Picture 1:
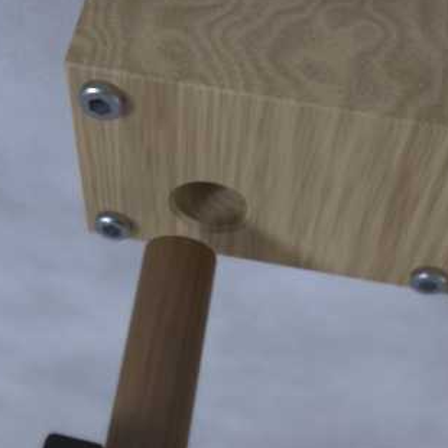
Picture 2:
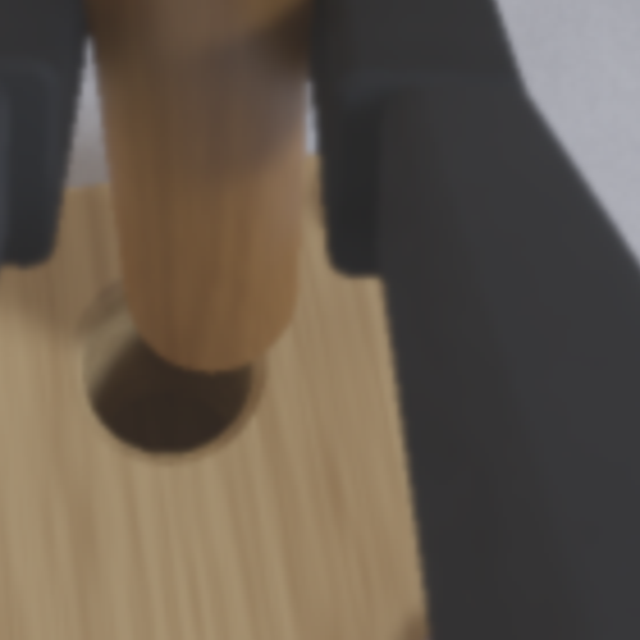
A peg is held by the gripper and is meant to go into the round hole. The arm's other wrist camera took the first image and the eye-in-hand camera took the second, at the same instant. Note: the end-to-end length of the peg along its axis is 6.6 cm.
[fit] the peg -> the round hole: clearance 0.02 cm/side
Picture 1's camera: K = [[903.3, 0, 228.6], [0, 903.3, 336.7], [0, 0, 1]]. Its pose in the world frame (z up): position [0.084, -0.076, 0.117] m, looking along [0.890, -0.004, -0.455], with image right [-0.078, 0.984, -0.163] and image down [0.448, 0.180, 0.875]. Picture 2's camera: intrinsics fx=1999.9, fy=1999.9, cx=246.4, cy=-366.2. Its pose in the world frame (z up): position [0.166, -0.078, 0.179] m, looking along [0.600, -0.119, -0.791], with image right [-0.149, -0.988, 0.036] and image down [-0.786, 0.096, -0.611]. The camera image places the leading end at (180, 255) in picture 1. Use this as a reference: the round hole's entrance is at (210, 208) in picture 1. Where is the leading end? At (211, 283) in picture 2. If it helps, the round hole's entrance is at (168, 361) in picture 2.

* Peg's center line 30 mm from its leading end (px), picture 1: (151, 418)
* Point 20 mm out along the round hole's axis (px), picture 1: (189, 308)
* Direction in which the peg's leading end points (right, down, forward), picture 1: [0.13, -0.89, 0.44]
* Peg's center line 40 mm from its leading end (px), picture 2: (200, 27)
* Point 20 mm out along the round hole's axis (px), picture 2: (169, 265)
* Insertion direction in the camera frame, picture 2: [-0.04, 0.61, 0.79]
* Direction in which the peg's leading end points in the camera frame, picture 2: [0.00, 0.62, 0.79]
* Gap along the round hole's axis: 9 mm
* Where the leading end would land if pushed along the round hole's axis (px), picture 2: (209, 326)
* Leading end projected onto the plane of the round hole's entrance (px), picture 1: (190, 212)

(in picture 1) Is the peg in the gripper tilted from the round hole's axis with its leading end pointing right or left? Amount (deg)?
Left, 2°

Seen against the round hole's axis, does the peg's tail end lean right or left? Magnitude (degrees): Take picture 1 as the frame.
Right, 2°

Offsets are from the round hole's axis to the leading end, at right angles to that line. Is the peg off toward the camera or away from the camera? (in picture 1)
away from the camera

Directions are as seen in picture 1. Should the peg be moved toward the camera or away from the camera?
toward the camera

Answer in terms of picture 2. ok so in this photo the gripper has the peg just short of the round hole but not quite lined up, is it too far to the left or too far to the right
too far to the right

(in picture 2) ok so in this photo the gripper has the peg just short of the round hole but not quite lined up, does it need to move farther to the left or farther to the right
farther to the left

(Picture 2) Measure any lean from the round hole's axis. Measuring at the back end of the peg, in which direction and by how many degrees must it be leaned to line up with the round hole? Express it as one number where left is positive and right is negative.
-2°
